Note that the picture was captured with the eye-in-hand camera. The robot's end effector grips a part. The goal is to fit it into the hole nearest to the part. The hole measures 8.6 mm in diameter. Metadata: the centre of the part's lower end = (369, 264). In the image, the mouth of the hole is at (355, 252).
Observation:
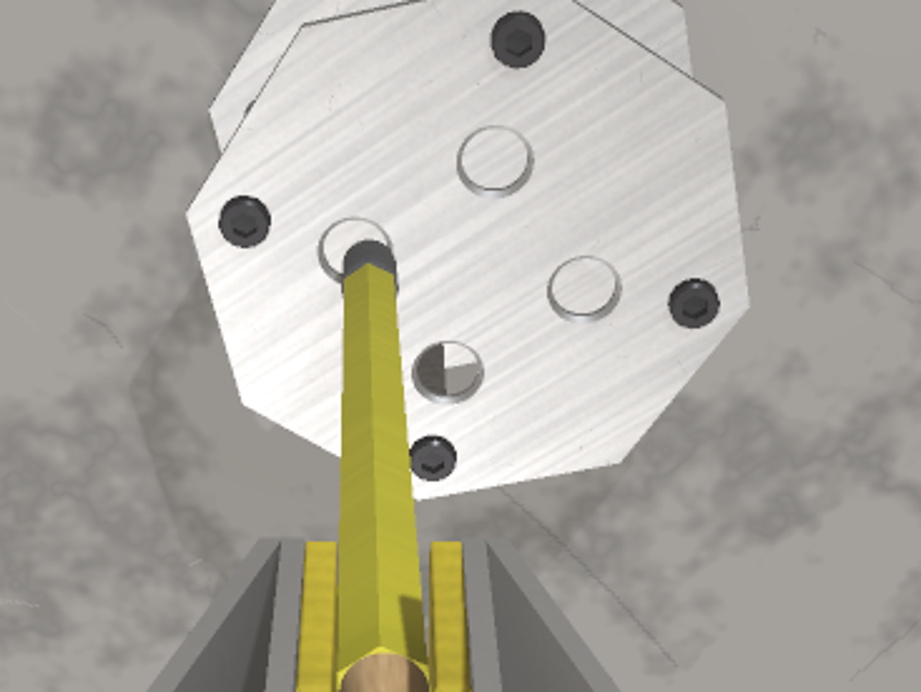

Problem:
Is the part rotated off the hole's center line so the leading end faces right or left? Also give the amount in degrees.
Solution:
1° left

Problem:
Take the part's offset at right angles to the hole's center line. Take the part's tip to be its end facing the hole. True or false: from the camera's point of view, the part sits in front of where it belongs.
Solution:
False

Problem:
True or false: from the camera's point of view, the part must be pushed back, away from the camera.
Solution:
False

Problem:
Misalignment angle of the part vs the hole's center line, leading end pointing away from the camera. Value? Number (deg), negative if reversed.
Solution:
+12

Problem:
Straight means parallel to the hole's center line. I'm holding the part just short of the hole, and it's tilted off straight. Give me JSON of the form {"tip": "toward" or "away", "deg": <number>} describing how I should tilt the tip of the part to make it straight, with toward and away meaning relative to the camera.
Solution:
{"tip": "toward", "deg": 12}

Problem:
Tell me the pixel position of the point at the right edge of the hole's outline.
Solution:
(387, 253)

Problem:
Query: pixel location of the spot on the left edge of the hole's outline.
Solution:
(323, 251)

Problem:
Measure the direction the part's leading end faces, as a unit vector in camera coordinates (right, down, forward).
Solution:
[-0.02, -0.37, 0.93]

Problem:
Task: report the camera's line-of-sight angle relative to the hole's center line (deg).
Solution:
24

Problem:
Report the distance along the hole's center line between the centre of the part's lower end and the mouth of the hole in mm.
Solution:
1.9 mm

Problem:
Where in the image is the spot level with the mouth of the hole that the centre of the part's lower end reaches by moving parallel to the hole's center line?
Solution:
(369, 258)

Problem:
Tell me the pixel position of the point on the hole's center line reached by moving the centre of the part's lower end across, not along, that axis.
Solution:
(355, 258)

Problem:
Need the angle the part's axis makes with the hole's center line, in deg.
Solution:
12
